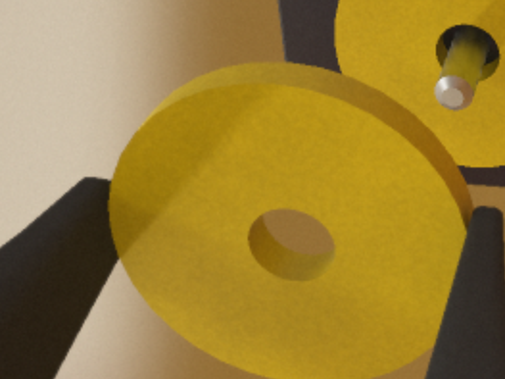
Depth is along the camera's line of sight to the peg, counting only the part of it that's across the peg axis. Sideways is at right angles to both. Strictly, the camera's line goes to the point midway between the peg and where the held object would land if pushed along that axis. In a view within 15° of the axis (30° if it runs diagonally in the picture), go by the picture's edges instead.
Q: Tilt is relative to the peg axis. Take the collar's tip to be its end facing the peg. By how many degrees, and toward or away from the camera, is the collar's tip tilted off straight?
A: 2 degrees, away from the camera.
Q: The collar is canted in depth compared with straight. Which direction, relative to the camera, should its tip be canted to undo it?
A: Toward the camera
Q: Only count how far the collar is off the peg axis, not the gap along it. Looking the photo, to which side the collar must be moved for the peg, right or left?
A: Right
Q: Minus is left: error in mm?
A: -12.1 mm
